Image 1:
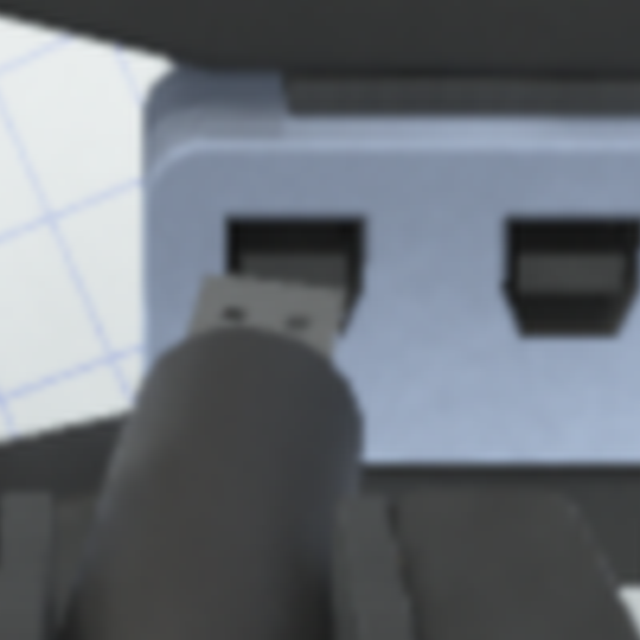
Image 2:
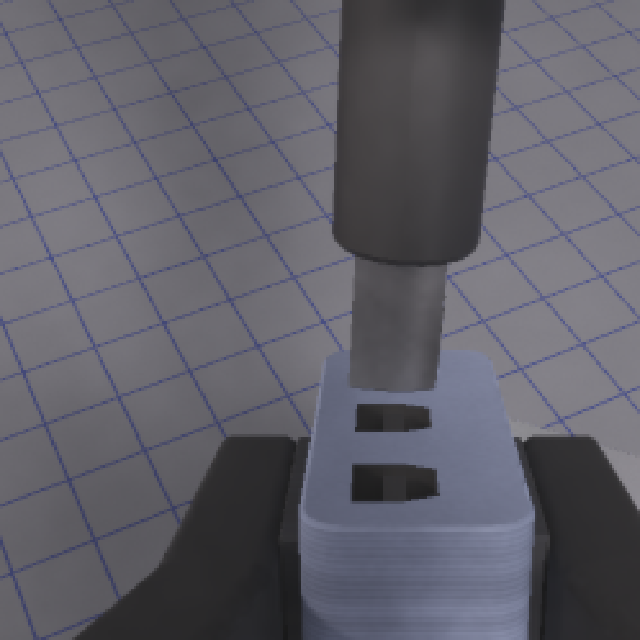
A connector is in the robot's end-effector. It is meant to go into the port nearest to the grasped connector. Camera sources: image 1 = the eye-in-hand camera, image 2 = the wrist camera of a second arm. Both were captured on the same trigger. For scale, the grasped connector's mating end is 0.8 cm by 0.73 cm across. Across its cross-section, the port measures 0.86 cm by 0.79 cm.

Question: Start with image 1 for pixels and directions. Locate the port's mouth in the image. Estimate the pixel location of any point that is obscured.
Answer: (295,277)

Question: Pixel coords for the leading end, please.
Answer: (267,339)

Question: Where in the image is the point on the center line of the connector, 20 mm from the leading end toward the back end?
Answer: (232,492)

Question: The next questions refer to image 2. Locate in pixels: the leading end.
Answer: (395,372)

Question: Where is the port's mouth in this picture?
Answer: (394,482)

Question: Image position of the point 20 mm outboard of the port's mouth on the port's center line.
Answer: (395,269)

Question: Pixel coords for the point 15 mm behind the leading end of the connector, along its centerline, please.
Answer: (407,205)

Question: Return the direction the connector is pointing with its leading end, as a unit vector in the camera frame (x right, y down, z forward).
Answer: [-0.06, 0.88, 0.47]

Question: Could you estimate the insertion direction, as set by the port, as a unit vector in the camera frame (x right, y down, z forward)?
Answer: [0.00, 0.93, 0.36]

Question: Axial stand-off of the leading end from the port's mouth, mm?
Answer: 11.4 mm

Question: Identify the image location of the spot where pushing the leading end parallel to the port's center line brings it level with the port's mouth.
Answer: (395,491)

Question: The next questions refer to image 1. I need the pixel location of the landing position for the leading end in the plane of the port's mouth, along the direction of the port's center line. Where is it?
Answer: (259,277)

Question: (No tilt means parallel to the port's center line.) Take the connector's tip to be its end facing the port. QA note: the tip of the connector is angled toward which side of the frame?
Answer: Right

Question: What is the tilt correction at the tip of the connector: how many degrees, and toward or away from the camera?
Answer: 2° away from the camera

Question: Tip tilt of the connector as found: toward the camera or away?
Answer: As found, the tip is tilted 2° toward the camera.

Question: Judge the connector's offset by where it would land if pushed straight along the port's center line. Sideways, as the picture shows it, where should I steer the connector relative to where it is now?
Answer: Further right

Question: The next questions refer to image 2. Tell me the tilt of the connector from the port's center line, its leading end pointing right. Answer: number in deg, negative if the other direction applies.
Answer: -4

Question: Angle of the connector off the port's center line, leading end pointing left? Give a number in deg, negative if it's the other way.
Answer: 4

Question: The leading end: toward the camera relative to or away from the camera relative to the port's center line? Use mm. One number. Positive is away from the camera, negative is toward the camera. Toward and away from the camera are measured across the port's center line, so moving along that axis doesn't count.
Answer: -2.2

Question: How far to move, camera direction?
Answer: 2.2 mm away from the camera.
